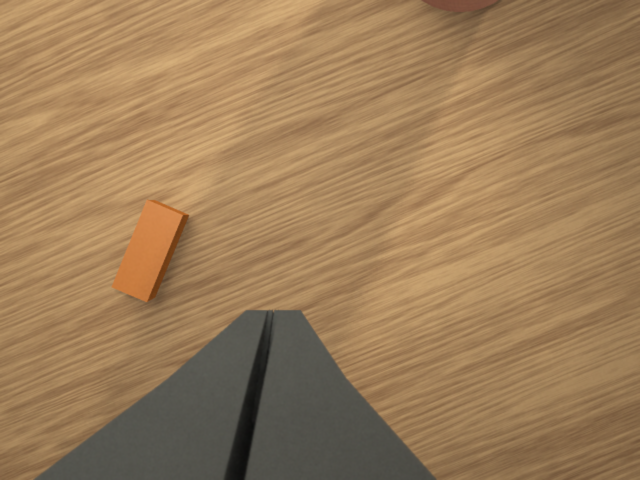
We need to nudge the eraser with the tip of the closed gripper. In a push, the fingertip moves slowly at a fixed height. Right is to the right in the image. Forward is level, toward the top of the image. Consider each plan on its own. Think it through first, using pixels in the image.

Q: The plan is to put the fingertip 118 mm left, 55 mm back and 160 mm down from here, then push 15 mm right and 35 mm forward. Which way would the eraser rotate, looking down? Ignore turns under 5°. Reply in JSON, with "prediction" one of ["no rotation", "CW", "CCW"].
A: Center of mass: (151, 250)
Path: (117, 334) to (138, 281)
The line of the push goes through the center of mass.
That leaves almost no lever to turn it.
Answer: {"prediction": "no rotation"}

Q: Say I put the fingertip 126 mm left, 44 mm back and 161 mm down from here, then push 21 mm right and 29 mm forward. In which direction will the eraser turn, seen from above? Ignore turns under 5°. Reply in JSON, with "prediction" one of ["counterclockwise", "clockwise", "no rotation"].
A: Center of mass: (151, 250)
Path: (105, 318) to (136, 273)
The line of the push goes through the center of mass.
That leaves almost no lever to turn it.
Answer: {"prediction": "no rotation"}

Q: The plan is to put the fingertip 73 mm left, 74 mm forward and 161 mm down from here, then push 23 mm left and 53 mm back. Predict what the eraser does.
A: Center of mass: (151, 250)
Path: (183, 132) to (148, 217)
Looking along the push, its line passes 10 mm right of the center of mass.
Pushing on the right turns it counterclockwise.
Answer: It slides, and turns counterclockwise by about 15° (seen from above).
